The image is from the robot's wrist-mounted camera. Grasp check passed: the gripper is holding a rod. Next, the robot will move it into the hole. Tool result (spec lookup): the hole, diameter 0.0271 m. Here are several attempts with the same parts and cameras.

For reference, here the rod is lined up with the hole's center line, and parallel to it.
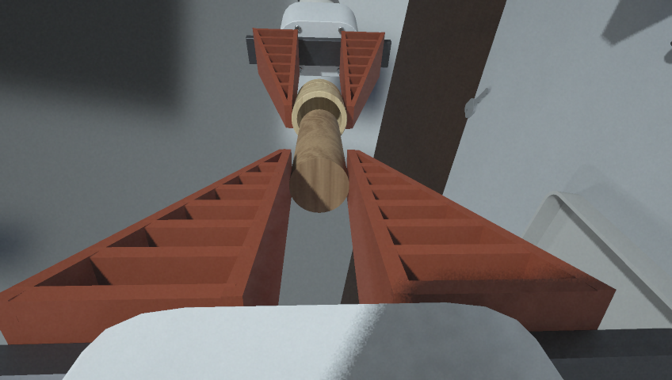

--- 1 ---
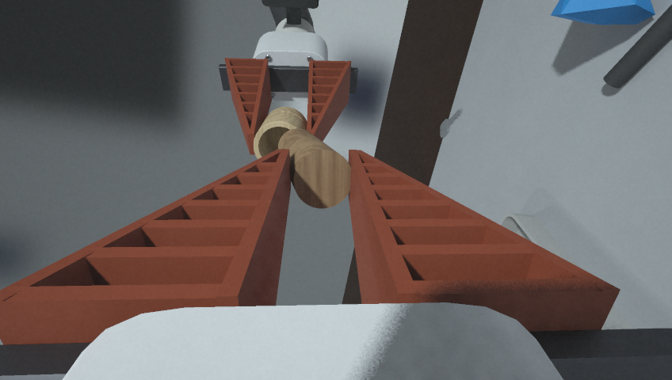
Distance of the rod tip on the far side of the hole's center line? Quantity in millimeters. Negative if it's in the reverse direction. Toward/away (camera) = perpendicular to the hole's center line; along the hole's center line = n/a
-11.9

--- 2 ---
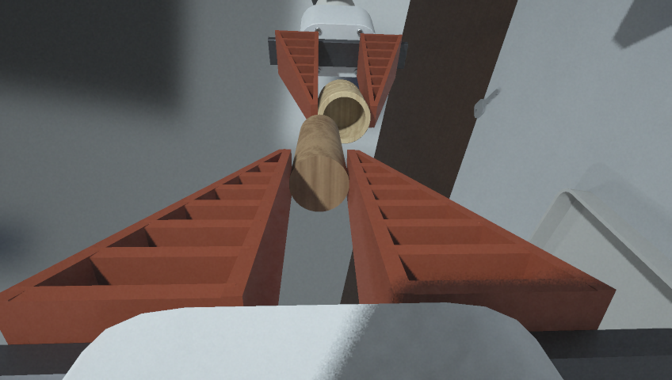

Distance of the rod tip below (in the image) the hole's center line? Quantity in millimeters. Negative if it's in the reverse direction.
1.0

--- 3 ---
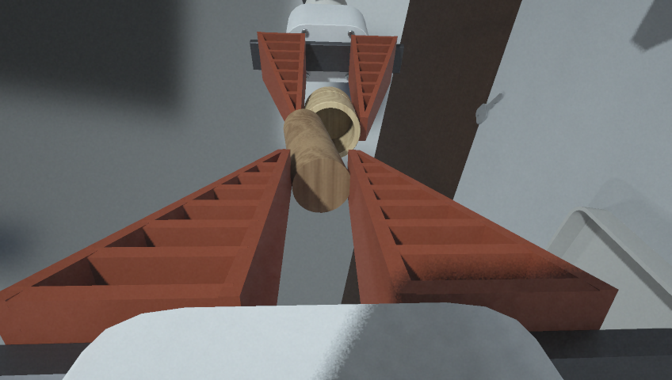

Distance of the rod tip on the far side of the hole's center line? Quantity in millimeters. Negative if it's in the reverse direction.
-1.7

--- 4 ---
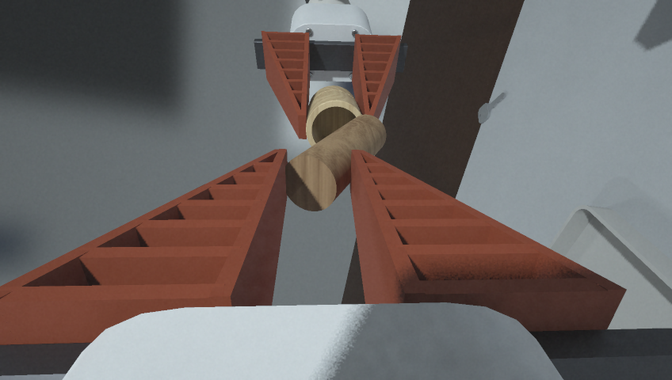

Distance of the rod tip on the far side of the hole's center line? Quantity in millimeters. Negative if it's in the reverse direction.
4.8

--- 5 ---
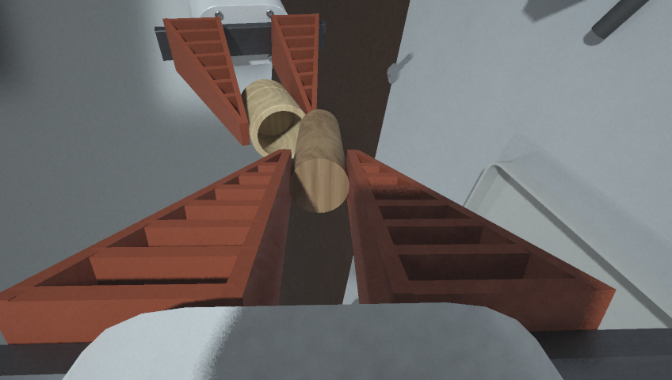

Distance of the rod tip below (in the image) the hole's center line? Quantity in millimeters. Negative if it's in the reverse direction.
-1.8

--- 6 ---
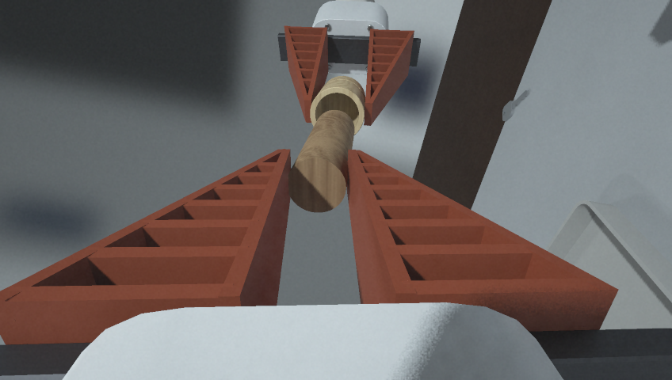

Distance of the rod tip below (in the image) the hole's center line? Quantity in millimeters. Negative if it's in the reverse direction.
1.8

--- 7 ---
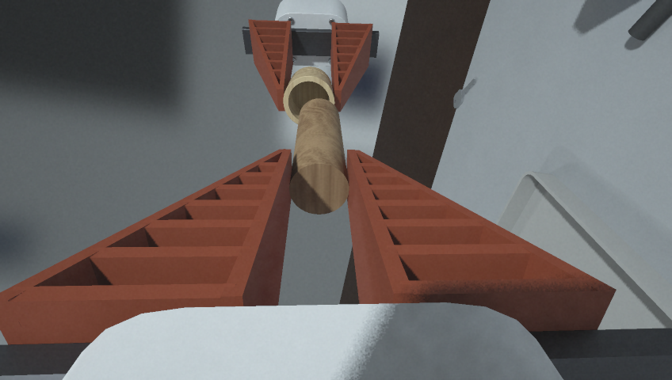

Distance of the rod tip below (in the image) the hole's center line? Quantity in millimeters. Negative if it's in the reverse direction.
-0.9
